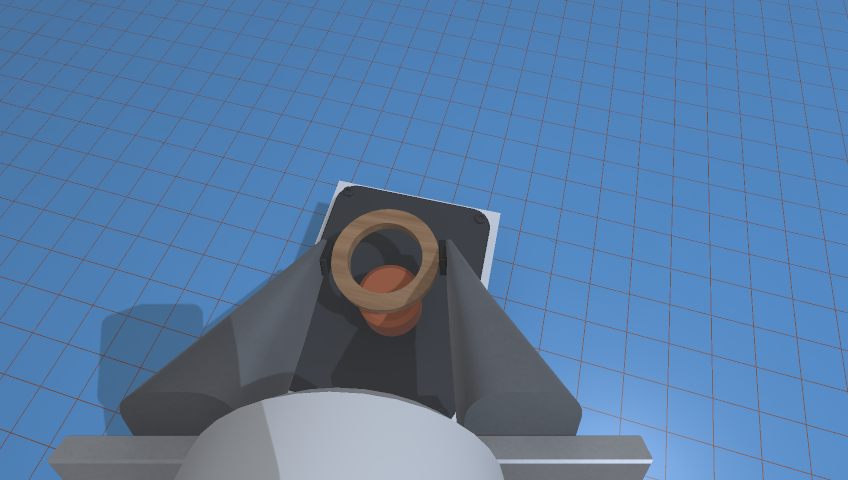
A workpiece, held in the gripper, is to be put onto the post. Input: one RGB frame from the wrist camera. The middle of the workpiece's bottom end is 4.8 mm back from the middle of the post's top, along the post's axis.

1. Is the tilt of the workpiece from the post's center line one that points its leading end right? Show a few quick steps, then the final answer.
Leading end at (386, 261)
10 mm back along its center line: (382, 251)
If it were straight, that would be at (384, 251)
The difference has a component of 1.4 px left
At about 2.73 px/mm, that's 1.4 / 2.73 = 0.5 mm
Its rear end leans asin(0.5 / 10) = 3° that way, so its leading end points right
Answer: yes
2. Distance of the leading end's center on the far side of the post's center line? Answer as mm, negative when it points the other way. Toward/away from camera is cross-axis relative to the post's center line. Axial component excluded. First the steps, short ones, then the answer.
Leading end at (386, 261), post at (388, 293)
Gap along the axis ≈ 4.8 mm
Pushed straight on, it lands at (387, 266)
Its miss has a component of 27.1 px farther from the camera
Scale that way ≈ 2.39 px/mm
Offset = 27.1 / 2.39 = 11.3 mm
Answer: 11.3
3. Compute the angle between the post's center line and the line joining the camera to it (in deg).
17
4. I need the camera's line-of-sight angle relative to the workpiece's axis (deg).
23
